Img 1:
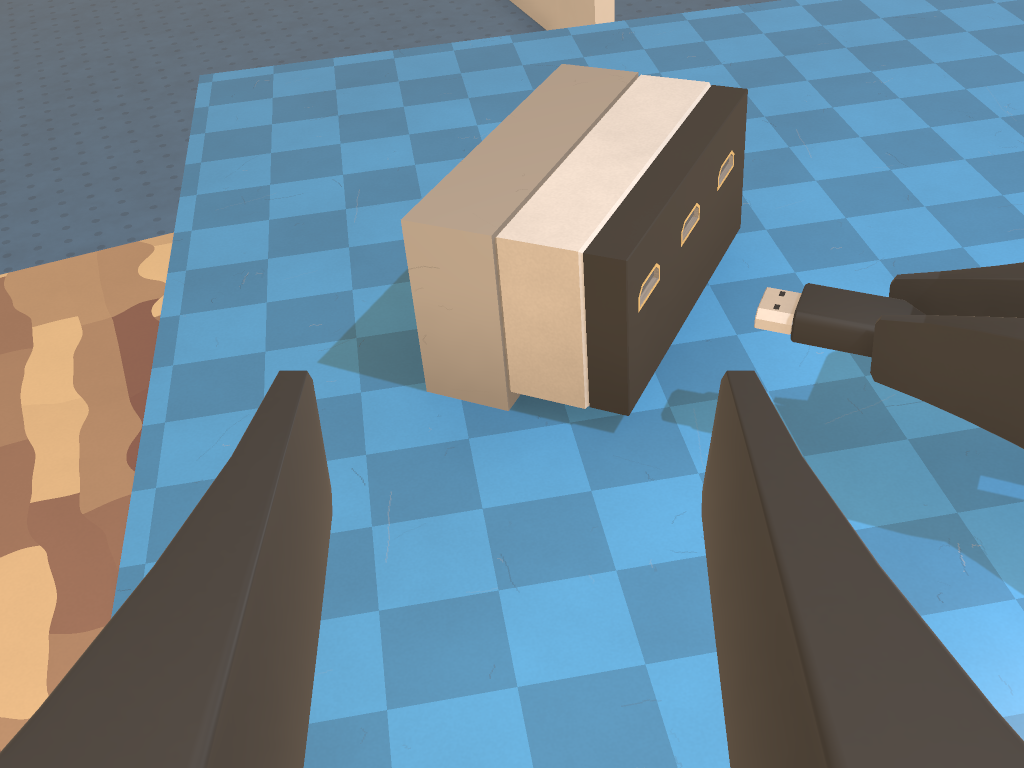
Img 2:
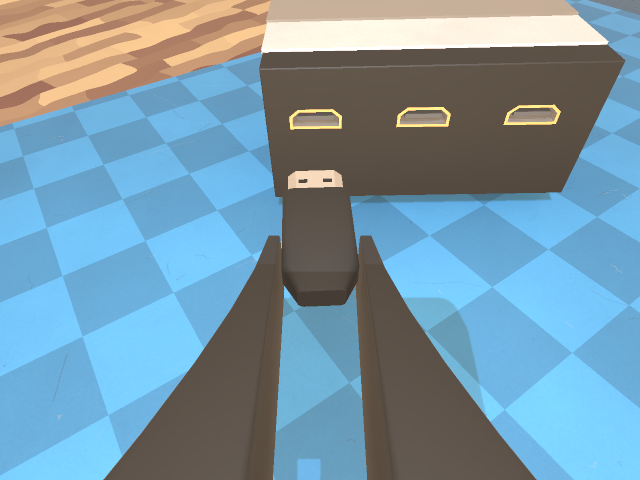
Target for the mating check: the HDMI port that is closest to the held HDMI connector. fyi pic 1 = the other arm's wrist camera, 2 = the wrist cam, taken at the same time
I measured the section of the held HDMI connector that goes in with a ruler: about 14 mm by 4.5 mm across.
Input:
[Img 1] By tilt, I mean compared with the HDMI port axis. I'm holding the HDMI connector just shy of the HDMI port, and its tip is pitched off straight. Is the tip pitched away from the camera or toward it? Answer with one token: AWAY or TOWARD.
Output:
TOWARD
